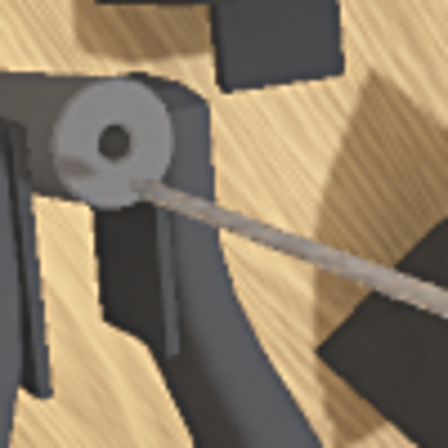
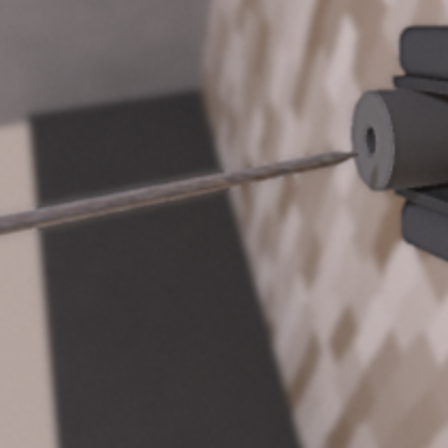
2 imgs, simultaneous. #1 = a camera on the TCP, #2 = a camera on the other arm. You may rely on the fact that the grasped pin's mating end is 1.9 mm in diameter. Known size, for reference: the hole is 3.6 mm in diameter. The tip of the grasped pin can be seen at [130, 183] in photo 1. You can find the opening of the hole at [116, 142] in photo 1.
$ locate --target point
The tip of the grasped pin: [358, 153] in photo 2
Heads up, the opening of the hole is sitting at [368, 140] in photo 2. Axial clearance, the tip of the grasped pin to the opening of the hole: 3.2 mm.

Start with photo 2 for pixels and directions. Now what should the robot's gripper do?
Tilt the grasped pin's tail end 5° up in the image and 4° away from the camera, pivoting on its leading end. Shift the grasped pin 1.5 mm up in the image and 3.5 mm away from the camera. Then push it straight in.
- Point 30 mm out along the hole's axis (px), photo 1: [287, 163]
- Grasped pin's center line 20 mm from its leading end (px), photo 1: [231, 221]
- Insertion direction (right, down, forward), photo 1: [-0.70, -0.02, 0.71]
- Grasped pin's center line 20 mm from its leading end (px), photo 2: [196, 186]
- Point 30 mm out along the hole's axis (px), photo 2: [122, 165]
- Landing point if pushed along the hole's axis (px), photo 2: [381, 151]
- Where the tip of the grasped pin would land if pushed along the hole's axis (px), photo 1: [114, 180]

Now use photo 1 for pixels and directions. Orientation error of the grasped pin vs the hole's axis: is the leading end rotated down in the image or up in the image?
Up

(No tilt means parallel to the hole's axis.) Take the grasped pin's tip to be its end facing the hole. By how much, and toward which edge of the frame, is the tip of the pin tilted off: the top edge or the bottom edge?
6° toward the top edge
